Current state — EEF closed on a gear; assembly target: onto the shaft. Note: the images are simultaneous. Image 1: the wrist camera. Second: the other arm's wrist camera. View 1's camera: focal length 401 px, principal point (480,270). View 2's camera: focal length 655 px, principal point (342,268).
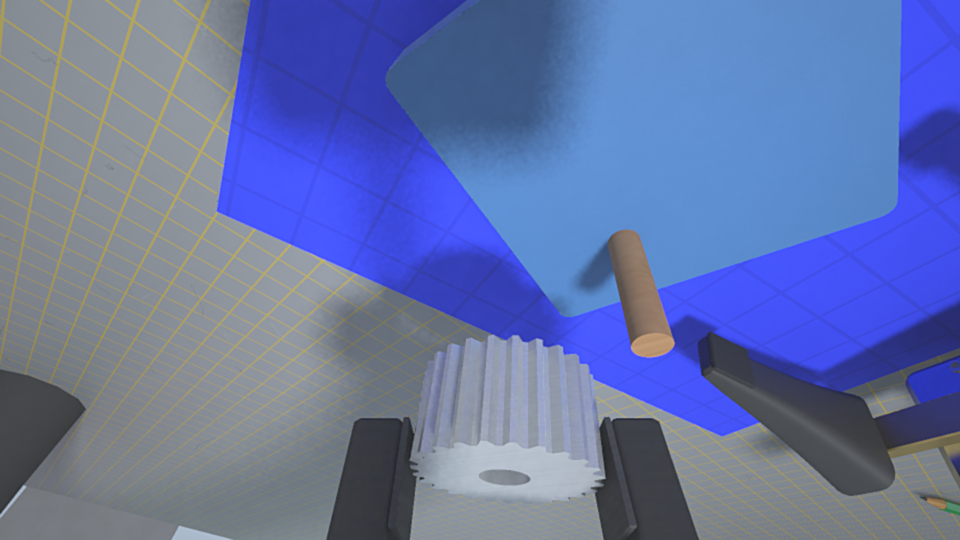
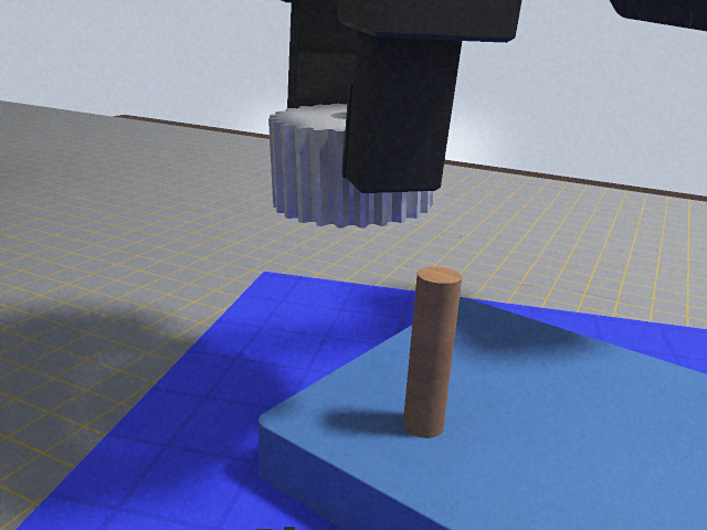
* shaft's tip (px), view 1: (652,345)
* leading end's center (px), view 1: (507,381)
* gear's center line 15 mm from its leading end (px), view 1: (505,441)
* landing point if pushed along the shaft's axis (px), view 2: (351,229)
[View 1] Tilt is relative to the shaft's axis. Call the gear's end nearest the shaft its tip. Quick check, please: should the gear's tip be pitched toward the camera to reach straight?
No
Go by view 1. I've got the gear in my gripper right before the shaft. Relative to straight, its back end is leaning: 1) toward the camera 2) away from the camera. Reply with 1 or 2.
2
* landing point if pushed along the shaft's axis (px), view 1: (508,356)
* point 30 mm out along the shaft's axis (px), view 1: (687,473)
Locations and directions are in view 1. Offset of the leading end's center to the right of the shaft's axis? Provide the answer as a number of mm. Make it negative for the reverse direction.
-36.2
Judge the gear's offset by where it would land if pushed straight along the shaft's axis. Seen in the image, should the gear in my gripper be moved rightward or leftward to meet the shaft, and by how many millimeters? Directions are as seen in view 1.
Rightward, 36.2 mm
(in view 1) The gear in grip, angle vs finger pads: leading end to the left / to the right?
right
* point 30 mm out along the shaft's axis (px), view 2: (453,141)
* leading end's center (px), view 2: (352,202)
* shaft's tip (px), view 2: (439,274)
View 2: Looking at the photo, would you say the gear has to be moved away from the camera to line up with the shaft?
No
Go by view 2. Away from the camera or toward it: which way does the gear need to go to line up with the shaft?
toward
